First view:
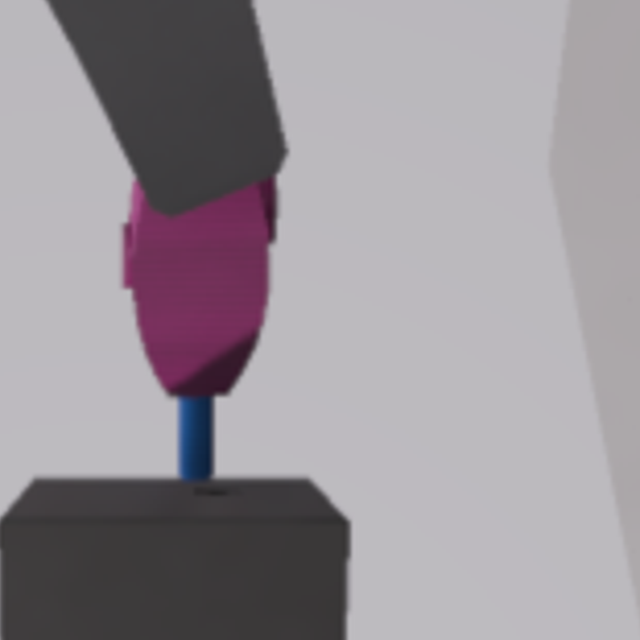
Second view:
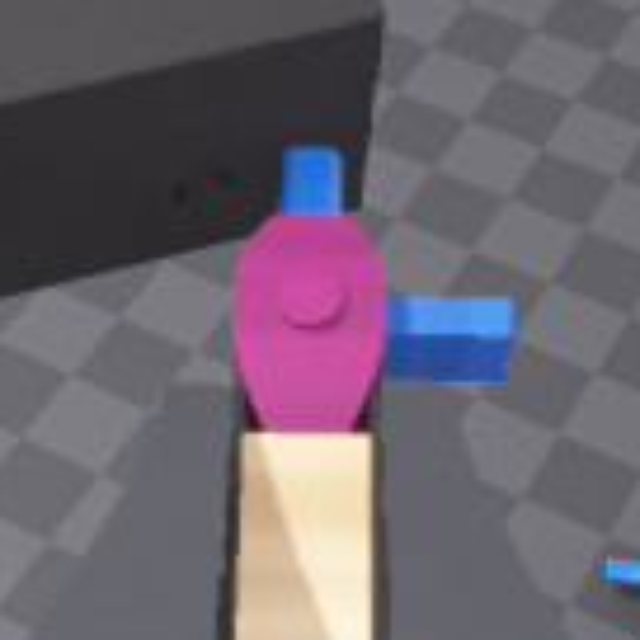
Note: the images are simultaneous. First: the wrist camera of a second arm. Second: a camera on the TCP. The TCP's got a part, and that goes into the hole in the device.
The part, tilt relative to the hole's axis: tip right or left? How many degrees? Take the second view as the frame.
Right, 19.4°
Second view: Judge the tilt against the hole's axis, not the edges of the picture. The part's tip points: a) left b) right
b
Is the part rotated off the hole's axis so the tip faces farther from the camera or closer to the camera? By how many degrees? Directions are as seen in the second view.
Farther, 6.6°
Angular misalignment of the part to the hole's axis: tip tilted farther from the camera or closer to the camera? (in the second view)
Farther
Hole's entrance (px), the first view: [217, 491]
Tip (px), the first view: [195, 470]
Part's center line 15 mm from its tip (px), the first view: [197, 252]
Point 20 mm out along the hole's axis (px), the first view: [222, 162]
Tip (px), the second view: [311, 158]
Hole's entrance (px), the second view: [203, 187]
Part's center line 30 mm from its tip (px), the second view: [304, 553]
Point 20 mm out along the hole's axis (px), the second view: [303, 431]
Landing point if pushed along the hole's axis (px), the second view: [307, 150]
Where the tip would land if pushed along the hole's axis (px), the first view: [195, 482]
